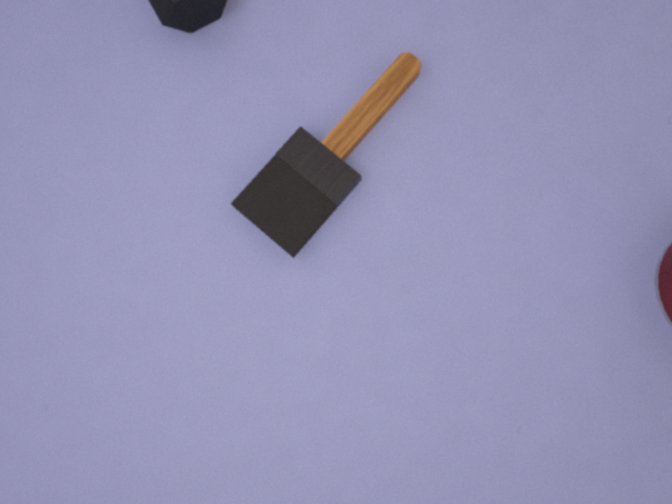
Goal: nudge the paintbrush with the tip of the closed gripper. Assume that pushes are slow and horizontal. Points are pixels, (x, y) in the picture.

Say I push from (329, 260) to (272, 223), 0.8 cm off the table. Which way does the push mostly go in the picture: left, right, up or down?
left

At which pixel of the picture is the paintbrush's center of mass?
(324, 161)

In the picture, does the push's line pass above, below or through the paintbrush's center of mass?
Below it

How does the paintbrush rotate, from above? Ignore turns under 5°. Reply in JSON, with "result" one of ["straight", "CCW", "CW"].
{"result": "CW"}
